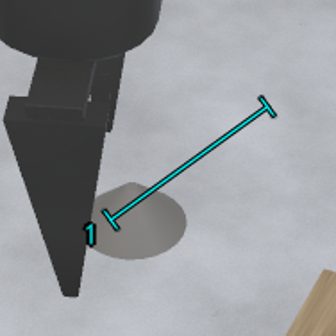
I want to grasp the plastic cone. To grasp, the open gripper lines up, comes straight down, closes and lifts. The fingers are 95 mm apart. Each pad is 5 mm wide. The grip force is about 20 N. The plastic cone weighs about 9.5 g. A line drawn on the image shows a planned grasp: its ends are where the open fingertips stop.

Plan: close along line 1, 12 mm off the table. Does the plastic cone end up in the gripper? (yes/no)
no
